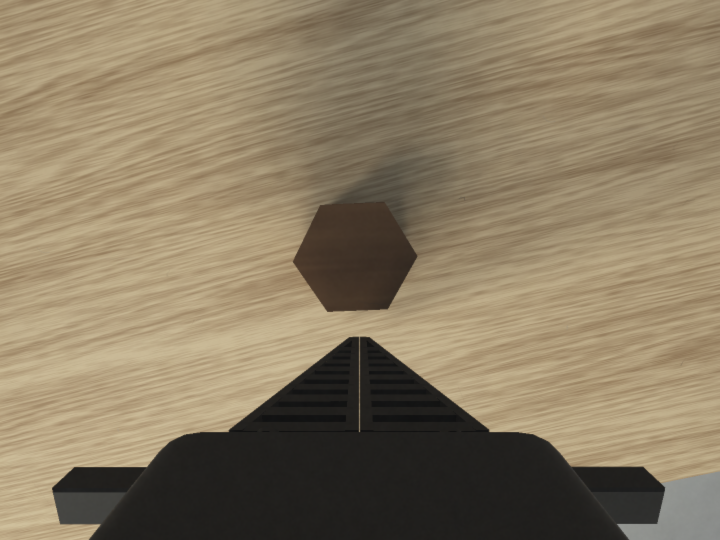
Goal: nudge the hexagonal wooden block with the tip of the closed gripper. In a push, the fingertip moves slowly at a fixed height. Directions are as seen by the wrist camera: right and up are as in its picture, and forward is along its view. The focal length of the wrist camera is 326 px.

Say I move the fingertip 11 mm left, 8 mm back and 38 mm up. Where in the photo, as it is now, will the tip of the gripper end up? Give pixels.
(329, 252)

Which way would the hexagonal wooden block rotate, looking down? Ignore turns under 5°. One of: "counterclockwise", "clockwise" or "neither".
clockwise
